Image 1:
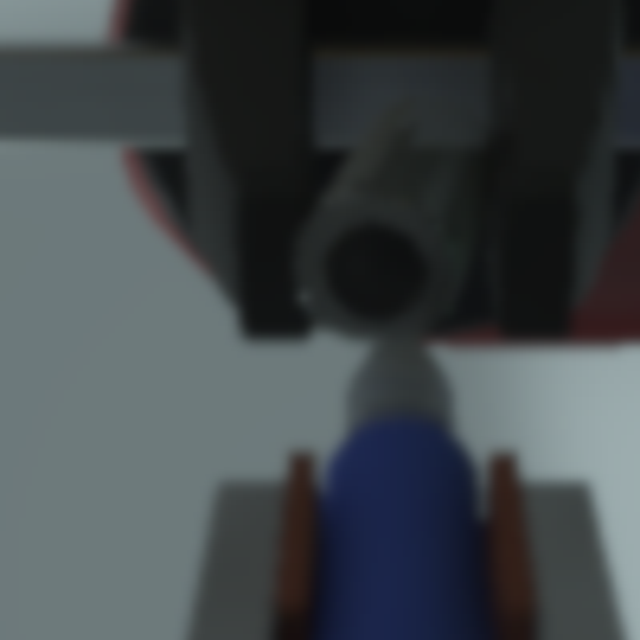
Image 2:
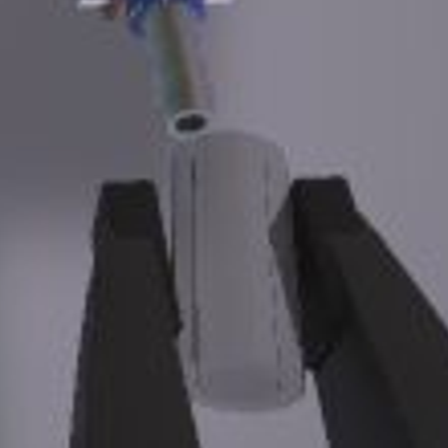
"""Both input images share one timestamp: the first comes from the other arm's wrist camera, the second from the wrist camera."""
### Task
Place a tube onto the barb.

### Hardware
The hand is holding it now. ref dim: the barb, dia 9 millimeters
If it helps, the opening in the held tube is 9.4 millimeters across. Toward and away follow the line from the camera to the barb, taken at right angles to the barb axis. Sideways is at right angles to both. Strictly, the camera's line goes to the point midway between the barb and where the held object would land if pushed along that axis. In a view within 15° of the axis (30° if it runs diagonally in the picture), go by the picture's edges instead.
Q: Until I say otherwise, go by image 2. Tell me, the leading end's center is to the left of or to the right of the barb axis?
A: right

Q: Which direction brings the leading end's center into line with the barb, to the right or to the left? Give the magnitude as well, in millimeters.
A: 3.7 mm left

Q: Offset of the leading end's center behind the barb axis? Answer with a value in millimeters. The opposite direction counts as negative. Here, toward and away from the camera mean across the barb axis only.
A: -4.5

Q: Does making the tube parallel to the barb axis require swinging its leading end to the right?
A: no

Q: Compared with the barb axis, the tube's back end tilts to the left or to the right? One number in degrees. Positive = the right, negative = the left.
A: -9
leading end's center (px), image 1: (375, 273)
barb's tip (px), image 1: (399, 378)
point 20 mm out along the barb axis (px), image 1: (398, 293)
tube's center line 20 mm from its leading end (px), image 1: (411, 201)
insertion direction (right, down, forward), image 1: [0.00, 0.49, -0.87]
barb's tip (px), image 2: (191, 124)
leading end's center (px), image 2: (228, 162)
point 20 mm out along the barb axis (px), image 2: (218, 245)
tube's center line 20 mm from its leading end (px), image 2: (233, 296)
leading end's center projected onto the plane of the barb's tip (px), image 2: (213, 100)
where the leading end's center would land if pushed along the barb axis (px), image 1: (375, 317)

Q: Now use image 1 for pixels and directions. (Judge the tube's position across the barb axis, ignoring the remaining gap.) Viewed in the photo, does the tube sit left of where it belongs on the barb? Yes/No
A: Yes

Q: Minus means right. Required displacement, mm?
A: -2.1 mm
